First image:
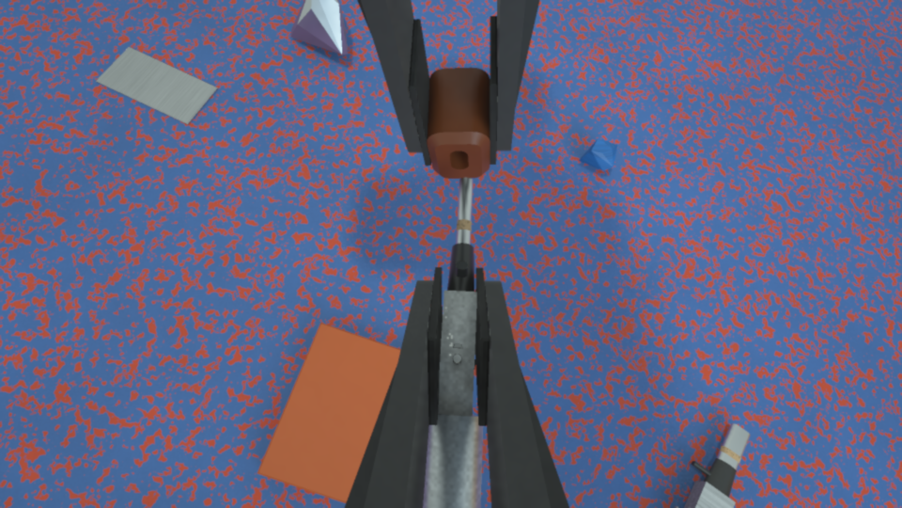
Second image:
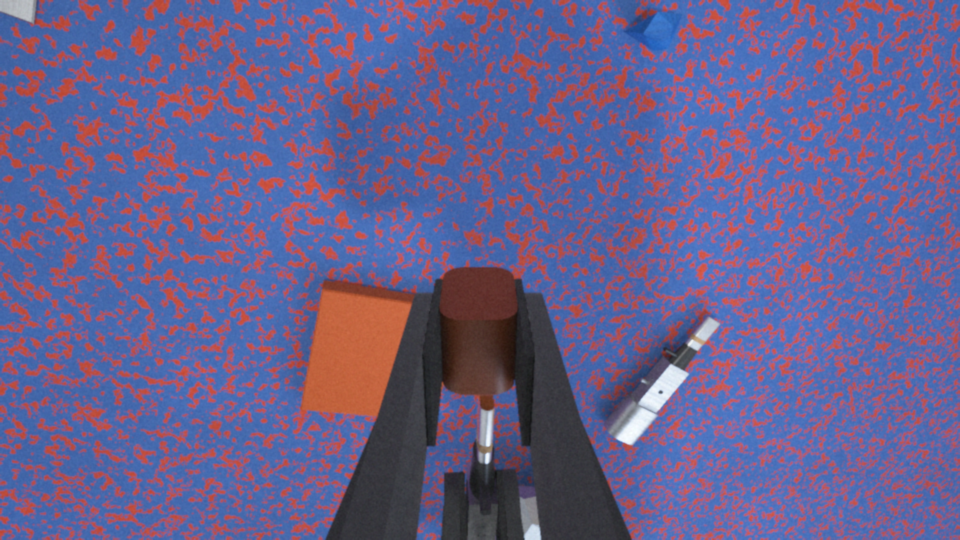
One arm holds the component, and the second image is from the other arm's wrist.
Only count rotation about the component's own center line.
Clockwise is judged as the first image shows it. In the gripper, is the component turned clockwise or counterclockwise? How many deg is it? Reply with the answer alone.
0°
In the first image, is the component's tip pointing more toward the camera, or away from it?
Away
